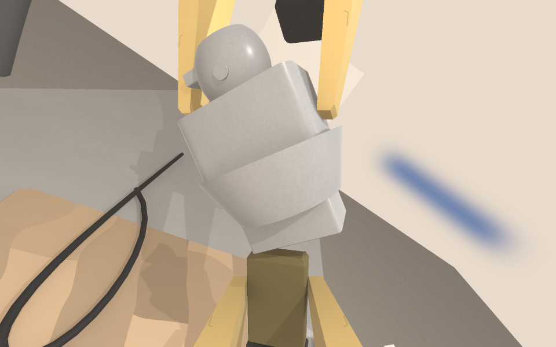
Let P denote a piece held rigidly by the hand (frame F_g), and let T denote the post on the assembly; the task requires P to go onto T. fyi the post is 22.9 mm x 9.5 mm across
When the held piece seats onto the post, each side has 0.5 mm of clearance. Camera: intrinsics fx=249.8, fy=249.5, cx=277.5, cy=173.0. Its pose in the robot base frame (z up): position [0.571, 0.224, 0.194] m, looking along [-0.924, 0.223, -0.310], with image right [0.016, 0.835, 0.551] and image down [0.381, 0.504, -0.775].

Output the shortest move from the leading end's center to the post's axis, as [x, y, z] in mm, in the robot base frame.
[-1.8, -6.8, -4.9]
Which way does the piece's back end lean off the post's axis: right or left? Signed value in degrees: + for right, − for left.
-23
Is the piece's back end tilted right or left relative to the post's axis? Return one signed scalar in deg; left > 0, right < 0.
23
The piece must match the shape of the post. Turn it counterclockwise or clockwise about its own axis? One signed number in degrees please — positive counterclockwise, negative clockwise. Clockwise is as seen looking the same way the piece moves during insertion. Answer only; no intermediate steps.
6
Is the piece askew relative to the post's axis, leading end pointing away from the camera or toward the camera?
toward
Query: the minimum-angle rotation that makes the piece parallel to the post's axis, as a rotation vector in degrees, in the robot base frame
[-22, 7, -1]
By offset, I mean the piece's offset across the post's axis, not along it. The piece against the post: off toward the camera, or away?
toward the camera
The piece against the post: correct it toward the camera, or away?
away
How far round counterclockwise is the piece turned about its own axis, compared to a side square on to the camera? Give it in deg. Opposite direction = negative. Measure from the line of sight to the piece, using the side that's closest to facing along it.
-23
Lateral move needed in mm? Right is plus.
-8.5 mm
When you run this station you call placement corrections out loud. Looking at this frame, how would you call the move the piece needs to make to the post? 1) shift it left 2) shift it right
1
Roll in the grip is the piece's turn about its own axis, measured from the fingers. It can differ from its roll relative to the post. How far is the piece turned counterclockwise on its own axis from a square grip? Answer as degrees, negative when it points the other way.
1
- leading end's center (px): [300, 231]
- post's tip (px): [278, 251]
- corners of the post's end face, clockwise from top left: [255, 244], [305, 250], [303, 259], [250, 253]
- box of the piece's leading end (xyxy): [252, 209, 346, 255]
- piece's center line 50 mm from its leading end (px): [248, 105]
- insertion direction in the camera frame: [-0.01, 0.98, 0.18]
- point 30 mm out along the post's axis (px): [278, 175]
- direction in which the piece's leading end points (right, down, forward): [0.38, 0.92, 0.08]
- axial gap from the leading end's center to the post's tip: 9.0 mm
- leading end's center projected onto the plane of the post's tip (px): [300, 254]
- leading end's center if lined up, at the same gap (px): [278, 229]
